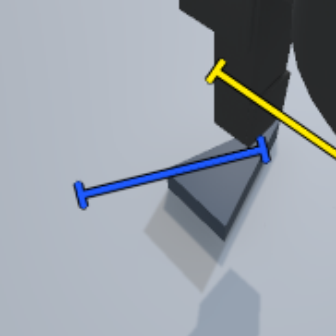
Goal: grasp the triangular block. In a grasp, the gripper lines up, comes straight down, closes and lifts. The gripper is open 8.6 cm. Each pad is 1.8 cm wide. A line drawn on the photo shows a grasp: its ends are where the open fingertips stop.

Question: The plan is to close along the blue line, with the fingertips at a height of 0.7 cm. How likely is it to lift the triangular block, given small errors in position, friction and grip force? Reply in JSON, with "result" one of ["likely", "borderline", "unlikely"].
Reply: {"result": "unlikely"}
